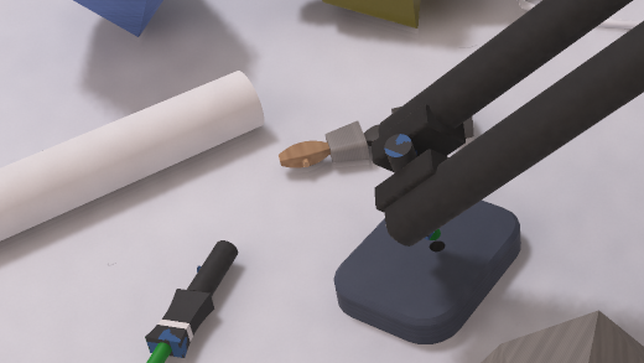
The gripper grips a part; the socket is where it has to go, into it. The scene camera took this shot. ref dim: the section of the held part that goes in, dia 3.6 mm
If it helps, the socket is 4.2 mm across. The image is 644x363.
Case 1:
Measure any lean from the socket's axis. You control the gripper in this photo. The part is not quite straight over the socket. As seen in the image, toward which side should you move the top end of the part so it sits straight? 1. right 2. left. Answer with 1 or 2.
1

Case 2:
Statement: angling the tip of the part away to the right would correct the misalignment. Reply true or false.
false

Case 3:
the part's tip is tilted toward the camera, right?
no

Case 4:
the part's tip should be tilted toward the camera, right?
yes

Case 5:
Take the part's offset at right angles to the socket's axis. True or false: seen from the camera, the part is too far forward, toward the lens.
True

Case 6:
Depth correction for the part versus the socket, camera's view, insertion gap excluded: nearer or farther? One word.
farther

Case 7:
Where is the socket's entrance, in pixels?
(437, 246)

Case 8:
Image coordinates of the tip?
(433, 234)

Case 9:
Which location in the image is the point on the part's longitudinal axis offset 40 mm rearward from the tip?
(398, 147)

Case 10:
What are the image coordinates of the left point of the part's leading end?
(426, 236)

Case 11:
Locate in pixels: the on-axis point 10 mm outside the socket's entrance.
(433, 217)

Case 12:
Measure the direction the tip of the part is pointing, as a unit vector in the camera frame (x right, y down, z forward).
[0.12, 0.61, 0.78]

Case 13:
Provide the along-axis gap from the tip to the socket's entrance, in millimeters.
5 mm

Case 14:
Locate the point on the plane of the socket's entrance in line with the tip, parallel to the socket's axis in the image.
(435, 250)

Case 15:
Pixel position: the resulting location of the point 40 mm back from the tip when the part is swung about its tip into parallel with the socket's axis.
(419, 109)

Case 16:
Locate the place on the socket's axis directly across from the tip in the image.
(435, 230)
